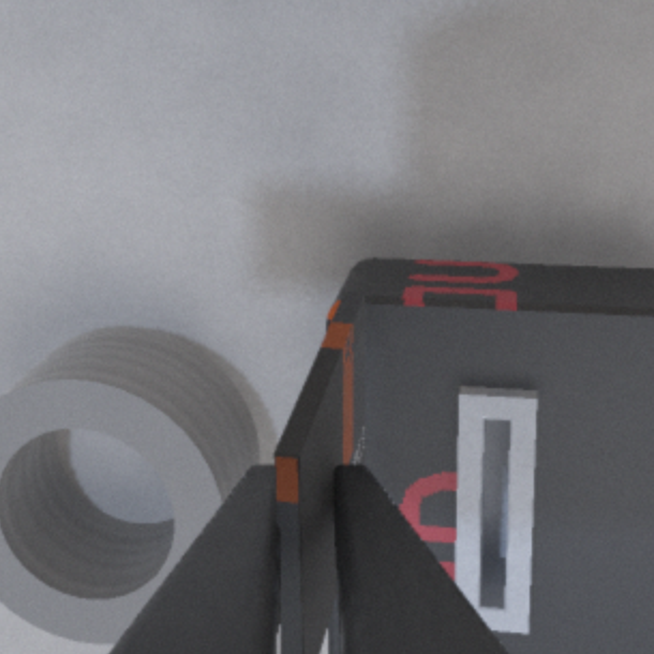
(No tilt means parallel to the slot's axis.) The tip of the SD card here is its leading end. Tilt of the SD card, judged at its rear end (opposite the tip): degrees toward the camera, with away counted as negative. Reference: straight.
-7°

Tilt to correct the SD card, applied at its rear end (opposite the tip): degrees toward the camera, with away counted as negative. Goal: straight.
7°

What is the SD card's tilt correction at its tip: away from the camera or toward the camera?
The tip needs 7° away from the camera.

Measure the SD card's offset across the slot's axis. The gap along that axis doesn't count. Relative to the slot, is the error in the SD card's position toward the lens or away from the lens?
Toward the lens

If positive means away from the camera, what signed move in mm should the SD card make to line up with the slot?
+19 mm

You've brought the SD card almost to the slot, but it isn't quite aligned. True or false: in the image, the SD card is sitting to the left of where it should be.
True
